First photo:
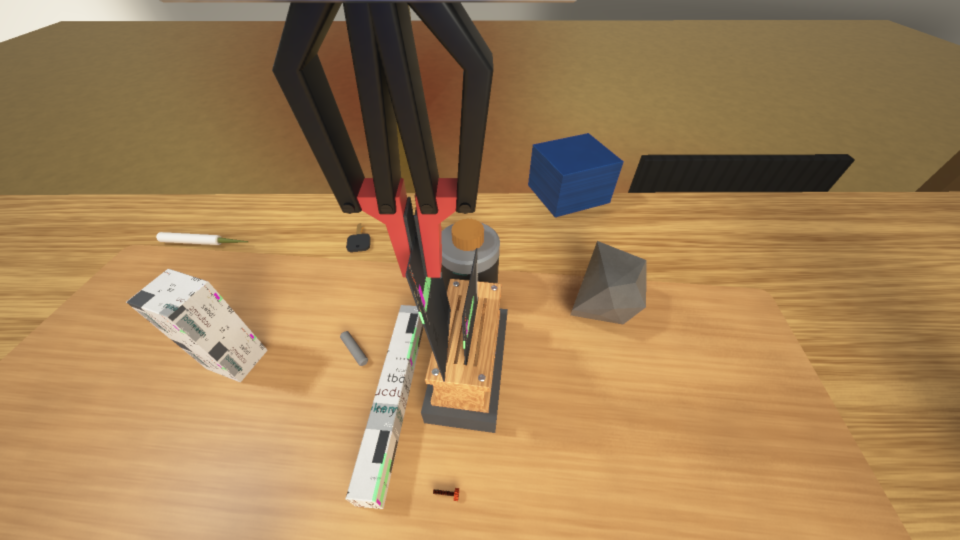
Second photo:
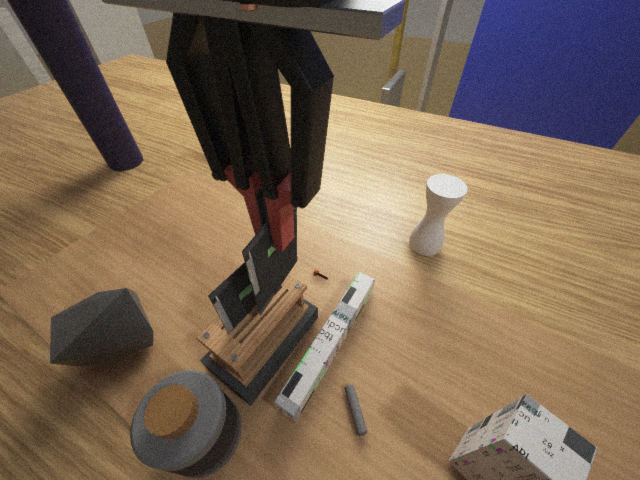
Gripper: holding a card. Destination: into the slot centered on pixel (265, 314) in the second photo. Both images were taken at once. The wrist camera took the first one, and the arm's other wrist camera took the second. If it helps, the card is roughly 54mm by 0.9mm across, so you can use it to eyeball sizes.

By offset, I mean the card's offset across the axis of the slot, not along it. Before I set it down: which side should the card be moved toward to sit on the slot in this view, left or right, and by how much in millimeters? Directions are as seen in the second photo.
Left, 15.9 millimeters
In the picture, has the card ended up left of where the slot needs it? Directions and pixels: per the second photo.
No
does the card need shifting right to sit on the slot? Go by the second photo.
no
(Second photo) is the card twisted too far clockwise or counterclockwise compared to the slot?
counterclockwise
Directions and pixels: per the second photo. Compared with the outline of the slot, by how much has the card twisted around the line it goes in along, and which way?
Anticlockwise, 8°.
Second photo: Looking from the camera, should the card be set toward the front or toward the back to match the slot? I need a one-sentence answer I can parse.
It should be set toward the front.
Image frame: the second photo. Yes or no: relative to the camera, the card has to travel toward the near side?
Yes
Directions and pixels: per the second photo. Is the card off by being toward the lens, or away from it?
Away from the lens, 13.1 mm.
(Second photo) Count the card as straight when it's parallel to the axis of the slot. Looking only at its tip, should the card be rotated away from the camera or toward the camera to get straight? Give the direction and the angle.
Toward the camera, 8°
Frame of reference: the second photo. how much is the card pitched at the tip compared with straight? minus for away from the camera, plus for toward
-8°
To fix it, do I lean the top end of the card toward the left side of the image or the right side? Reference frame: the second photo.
Left side
